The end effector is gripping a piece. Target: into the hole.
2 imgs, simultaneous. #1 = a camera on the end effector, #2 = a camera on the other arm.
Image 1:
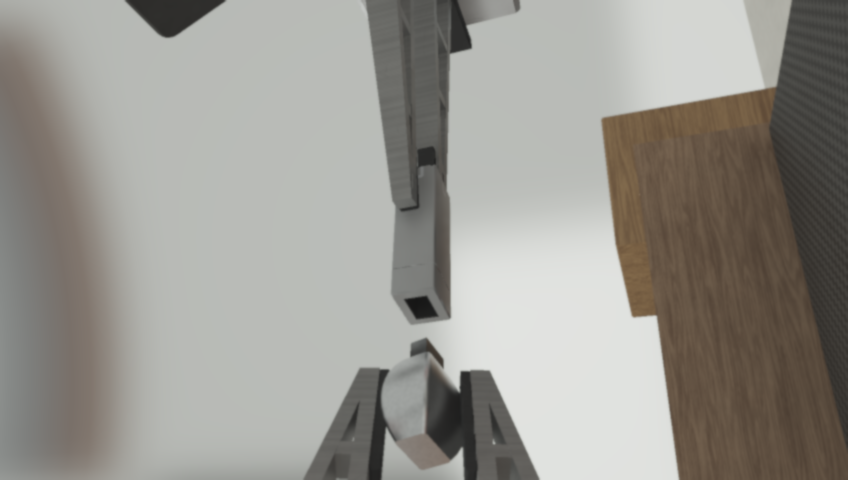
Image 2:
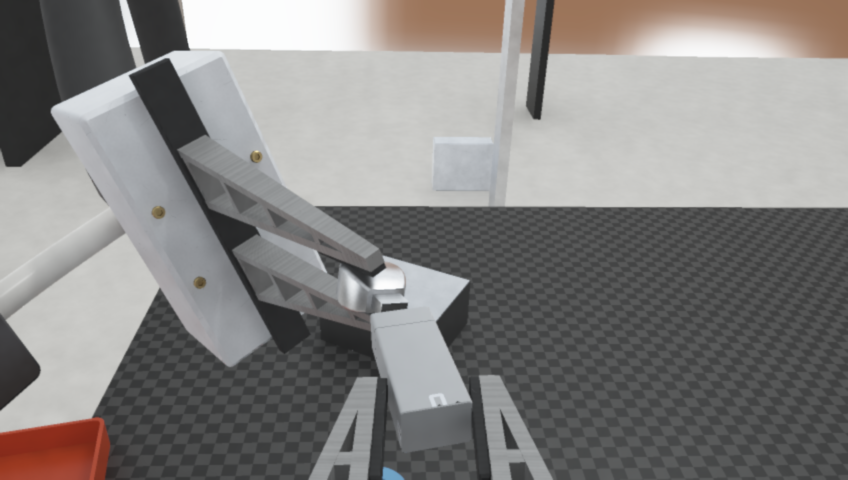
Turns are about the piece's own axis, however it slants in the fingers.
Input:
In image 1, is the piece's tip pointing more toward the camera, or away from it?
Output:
Away

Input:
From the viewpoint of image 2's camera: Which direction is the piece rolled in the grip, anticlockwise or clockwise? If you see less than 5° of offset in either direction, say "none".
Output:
Clockwise

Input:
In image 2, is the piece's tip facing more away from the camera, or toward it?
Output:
Toward

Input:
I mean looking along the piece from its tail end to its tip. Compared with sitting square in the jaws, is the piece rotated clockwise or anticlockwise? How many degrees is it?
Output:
30° anticlockwise

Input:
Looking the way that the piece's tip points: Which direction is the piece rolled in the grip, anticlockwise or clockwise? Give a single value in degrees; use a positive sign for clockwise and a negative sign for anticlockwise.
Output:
-30

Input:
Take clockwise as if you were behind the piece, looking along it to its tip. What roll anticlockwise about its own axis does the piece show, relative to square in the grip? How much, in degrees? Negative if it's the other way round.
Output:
+30
